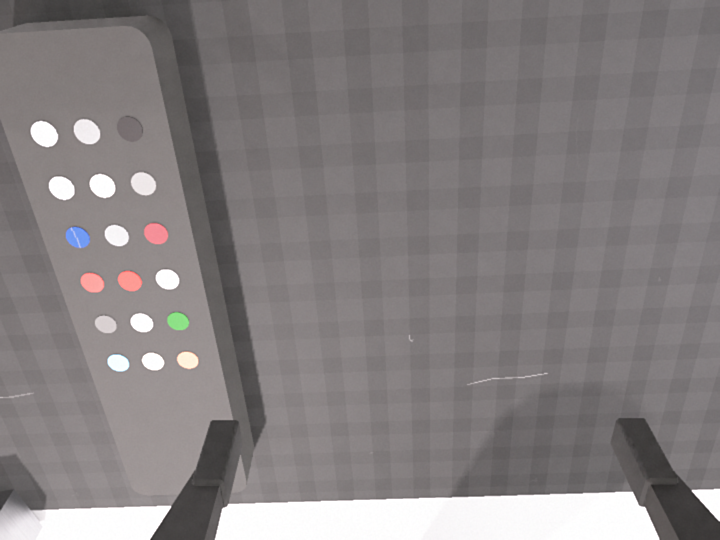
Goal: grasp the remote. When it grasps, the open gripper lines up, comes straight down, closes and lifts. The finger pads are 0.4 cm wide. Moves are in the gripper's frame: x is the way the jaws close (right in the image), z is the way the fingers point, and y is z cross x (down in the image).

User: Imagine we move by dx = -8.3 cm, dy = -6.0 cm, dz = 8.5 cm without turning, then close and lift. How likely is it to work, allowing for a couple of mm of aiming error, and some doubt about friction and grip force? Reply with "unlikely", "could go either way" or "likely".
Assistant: could go either way

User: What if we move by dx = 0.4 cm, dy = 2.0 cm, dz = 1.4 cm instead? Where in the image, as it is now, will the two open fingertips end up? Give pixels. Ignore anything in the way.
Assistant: (281, 450) and (594, 449)

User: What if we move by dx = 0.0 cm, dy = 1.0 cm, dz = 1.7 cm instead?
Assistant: (260, 411) and (577, 409)
